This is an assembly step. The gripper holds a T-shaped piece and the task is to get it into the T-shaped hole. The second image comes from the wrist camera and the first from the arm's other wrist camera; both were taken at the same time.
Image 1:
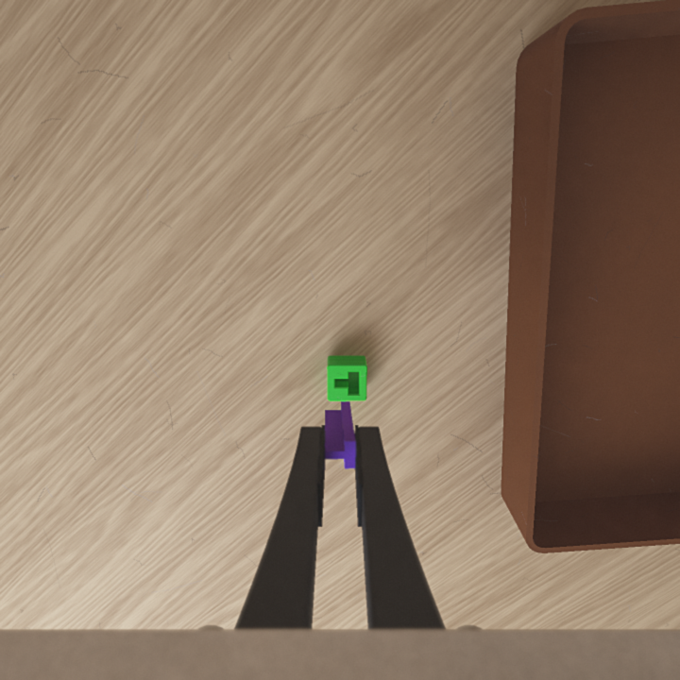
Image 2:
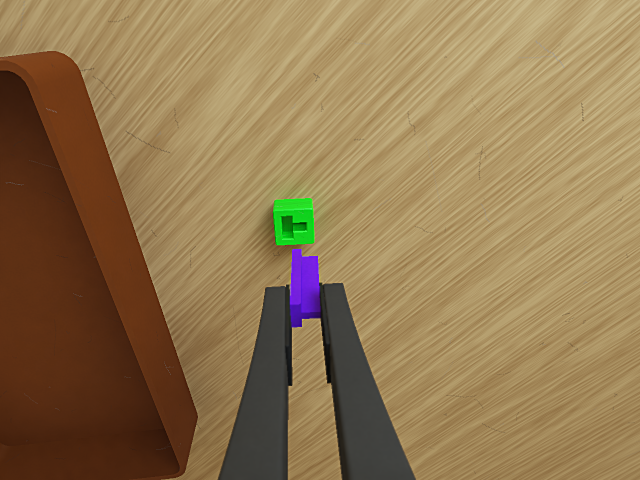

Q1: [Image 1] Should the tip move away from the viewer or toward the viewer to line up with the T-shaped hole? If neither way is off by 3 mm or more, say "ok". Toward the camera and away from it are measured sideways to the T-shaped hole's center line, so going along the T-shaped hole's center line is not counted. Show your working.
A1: Image 1: tip at (337, 413), T-shaped hole at (347, 383)
Image 2: tip at (305, 259), T-shaped hole at (294, 227)
Let g be the gap along the axis, d the offset away from image 1's camera, and s the offset to the right in image 1
s ≈ -3.7 mm
In image 1 it looks 9.3 mm out along the axis: 0.41 g + 0.91 d + 0.02 s = 9.3
In image 2 it looks 10.2 mm out along the axis: 0.44 g - 0.89 d + 0.08 s = 10.2
Solving: g = 23.4 mm, d = -0.2 mm
So: ok

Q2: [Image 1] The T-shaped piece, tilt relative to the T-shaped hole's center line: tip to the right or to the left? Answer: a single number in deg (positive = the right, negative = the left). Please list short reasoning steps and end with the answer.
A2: Tip at (337, 413)
20 mm back along its center line: (339, 442)
If it were straight, that would be at (337, 446)
The difference has a component of 1.9 px to the right
At about 3.56 px/mm, that's 1.9 / 3.56 = 0.5 mm
Its rear end leans asin(0.5 / 20) = 1° that way, so its tip points to the left
So: -1

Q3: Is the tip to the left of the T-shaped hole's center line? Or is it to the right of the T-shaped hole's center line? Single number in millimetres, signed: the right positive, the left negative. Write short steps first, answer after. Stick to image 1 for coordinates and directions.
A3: Tip at (337, 413), T-shaped hole at (347, 383)
Gap along the axis ≈ 23.4 mm
Pushed straight in, it lands at (337, 383)
Its miss has a component of 9.9 px to the left
Scale that way ≈ 2.7 px/mm
Offset = 9.9 / 2.7 = 3.7 mm
So: -3.7

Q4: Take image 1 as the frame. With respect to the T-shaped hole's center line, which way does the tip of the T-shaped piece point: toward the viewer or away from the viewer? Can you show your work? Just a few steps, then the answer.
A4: Tip at (337, 413)
20 mm back along its center line: (339, 442)
If it were straight, that would be at (337, 446)
The difference has a component of 3.6 px toward the viewer
At about 3.12 px/mm, that's 3.6 / 3.12 = 1.2 mm
Its rear end leans asin(1.2 / 20) = 3° that way, so its tip points away from the viewer
So: Away
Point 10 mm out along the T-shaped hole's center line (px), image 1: (347, 395)
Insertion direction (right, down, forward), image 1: [-0.01, -0.32, 0.95]
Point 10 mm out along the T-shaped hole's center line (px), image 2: (294, 240)
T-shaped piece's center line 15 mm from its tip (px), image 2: (305, 287)
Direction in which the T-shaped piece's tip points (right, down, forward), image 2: [-0.02, -0.51, 0.86]
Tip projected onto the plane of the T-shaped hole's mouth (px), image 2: (304, 227)

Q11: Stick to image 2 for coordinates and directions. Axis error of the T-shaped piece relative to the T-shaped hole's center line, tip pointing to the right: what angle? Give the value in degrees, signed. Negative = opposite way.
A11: 1

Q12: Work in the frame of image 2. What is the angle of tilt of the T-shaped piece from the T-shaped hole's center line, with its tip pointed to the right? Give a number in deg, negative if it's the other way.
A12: 1
